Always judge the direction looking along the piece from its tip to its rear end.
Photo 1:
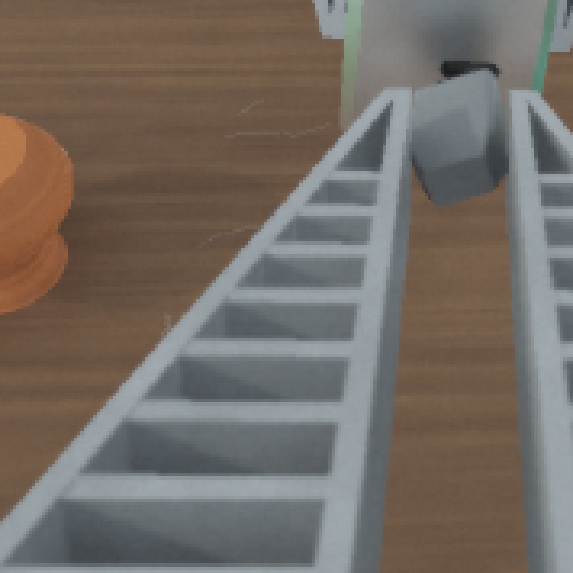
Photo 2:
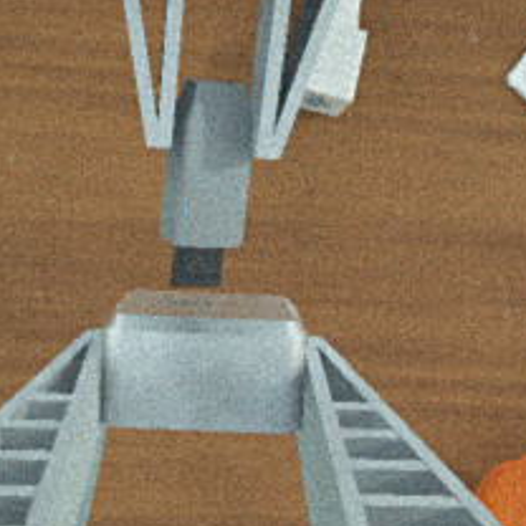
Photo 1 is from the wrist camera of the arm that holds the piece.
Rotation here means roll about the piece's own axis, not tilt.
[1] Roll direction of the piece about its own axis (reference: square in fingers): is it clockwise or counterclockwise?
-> Clockwise
